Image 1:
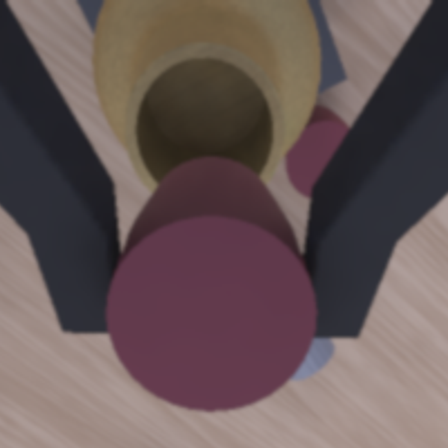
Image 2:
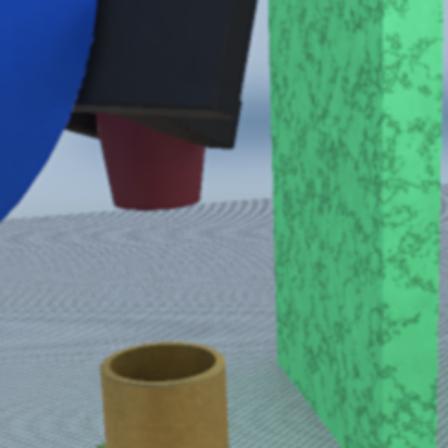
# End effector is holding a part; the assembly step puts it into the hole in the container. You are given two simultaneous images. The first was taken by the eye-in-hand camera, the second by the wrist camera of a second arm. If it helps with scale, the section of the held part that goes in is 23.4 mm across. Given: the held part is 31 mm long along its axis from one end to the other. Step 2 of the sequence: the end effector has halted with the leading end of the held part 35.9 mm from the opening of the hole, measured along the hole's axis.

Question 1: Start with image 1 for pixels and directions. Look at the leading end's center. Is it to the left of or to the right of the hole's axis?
Right
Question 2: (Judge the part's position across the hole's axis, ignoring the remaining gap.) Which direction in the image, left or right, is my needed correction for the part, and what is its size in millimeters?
Left, 1.5 mm
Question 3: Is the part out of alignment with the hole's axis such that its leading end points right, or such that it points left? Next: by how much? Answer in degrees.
0°
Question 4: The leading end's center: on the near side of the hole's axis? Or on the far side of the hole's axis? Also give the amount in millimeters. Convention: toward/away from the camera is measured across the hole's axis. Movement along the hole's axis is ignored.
Far side, 2.6 mm
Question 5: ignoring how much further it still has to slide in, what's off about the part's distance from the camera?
it's too far
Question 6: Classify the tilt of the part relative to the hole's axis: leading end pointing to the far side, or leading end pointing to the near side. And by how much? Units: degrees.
0°
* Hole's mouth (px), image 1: (204, 134)
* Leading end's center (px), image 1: (212, 225)
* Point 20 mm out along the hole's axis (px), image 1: (203, 171)
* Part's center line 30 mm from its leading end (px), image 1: (211, 318)
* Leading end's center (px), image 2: (156, 201)
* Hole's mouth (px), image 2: (162, 361)
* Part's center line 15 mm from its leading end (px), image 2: (153, 132)
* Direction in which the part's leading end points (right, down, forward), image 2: [0.05, 0.97, 0.25]
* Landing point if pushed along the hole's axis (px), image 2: (165, 357)
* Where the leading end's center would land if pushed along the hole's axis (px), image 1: (212, 150)
